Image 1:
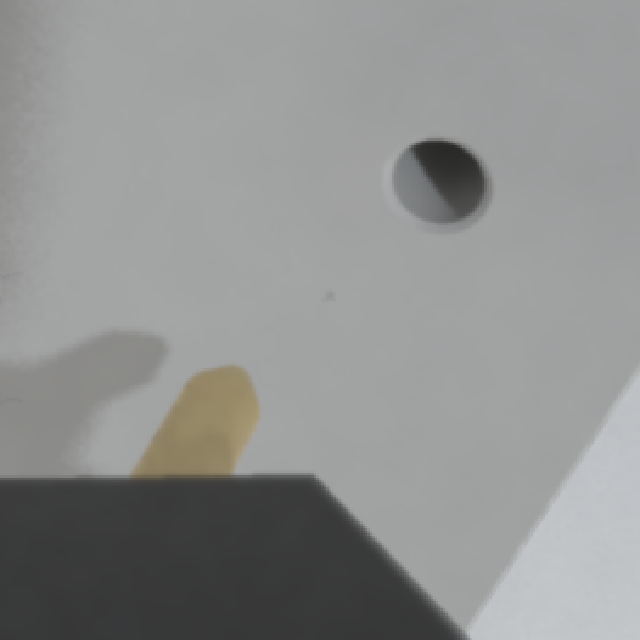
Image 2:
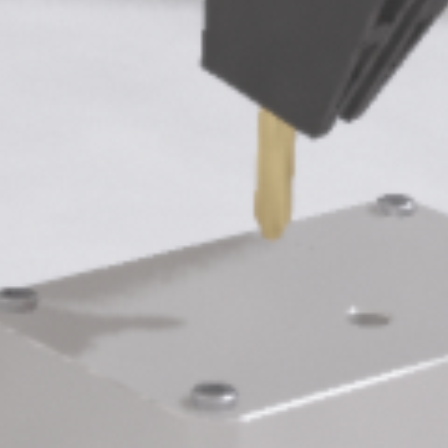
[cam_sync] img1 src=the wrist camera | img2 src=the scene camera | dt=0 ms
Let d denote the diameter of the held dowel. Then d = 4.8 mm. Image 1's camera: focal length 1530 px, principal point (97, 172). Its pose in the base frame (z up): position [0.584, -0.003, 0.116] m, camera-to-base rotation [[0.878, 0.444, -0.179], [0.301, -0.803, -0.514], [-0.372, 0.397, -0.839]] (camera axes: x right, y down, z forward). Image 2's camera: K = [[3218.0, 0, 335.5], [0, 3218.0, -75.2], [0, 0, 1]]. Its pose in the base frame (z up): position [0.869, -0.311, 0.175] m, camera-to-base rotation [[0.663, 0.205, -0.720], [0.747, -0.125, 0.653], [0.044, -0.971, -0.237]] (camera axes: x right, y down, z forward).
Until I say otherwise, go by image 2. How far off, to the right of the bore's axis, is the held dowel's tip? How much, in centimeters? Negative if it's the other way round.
-1.3
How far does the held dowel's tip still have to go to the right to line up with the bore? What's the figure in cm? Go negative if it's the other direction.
1.3
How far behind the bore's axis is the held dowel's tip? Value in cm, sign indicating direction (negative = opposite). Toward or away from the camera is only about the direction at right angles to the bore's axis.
-0.4
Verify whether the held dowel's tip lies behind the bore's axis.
No
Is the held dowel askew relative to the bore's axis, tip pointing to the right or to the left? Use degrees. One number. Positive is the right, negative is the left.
0
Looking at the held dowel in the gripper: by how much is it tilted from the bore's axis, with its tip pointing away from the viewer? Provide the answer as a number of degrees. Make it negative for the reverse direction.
0
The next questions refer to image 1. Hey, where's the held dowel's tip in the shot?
(234, 379)
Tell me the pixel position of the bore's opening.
(436, 185)
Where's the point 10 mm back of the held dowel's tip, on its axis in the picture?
(182, 473)
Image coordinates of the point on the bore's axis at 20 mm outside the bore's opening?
(363, 343)
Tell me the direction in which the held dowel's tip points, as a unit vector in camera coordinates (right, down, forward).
[0.36, -0.40, 0.84]
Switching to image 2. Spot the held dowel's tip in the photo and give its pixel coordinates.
(271, 237)
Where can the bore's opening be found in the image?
(367, 317)
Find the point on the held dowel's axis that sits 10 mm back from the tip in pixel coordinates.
(275, 161)
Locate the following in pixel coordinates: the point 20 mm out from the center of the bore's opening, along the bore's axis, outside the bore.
(374, 167)
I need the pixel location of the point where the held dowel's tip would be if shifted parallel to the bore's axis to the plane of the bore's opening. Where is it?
(268, 323)
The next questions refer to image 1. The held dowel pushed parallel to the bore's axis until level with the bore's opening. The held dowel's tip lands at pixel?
(286, 291)
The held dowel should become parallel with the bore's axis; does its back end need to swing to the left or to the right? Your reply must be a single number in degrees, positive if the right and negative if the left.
-1
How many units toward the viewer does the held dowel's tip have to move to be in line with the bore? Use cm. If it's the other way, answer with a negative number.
1.2
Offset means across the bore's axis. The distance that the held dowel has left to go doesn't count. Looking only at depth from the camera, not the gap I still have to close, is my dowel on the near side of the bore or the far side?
It's on the far side.
